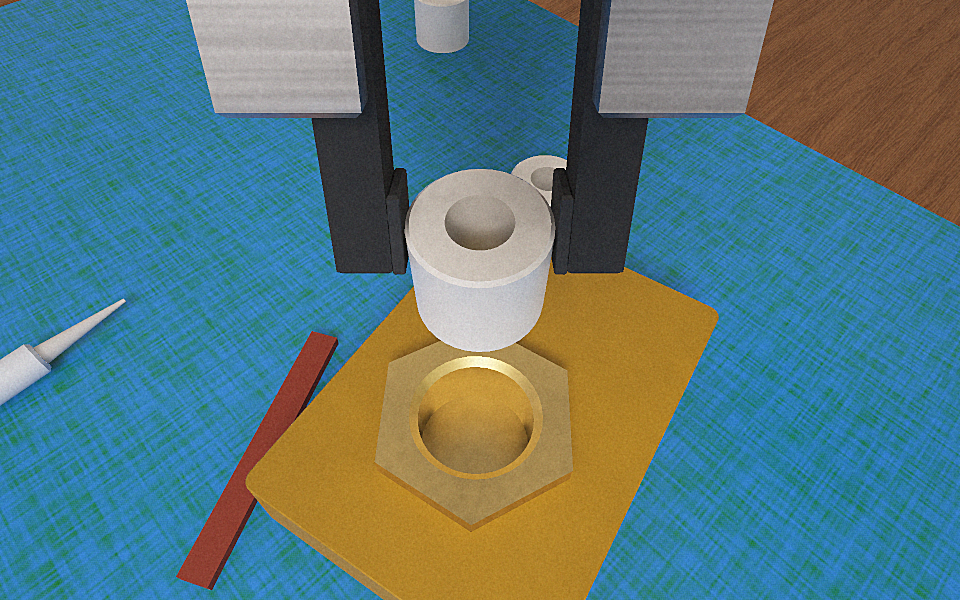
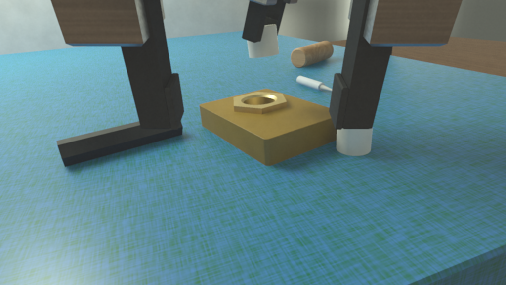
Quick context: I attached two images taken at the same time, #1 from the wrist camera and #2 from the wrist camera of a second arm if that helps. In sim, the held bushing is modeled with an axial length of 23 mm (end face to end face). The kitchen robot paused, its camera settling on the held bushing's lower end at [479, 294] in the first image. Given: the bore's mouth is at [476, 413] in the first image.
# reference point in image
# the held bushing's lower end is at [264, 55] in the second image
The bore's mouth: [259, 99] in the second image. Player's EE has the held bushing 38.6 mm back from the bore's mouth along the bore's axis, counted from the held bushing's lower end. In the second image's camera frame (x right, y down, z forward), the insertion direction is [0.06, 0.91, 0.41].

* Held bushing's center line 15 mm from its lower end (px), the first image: [479, 250]
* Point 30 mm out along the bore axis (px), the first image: [478, 348]
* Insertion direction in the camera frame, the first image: [-0.02, 0.59, 0.80]
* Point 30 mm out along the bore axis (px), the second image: [257, 65]
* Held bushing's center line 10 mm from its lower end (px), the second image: [262, 43]
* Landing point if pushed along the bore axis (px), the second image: [266, 99]
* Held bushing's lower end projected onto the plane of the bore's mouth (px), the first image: [476, 387]

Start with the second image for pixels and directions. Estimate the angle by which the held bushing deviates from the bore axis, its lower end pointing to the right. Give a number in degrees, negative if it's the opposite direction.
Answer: 4.1

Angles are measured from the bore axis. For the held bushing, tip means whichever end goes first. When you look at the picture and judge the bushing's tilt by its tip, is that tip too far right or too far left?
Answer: The tip is too far right.

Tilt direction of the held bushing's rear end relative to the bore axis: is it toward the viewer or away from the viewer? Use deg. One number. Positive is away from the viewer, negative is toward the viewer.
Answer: 3.3

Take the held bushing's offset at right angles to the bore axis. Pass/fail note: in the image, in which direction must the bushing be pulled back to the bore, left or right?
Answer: Left

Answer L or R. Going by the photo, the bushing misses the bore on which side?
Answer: R

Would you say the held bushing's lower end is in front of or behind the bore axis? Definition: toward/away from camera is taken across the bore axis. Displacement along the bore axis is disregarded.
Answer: In front

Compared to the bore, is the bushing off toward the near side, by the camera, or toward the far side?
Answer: Toward the near side, 3 mm.

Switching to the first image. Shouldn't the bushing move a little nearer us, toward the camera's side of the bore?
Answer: Yes
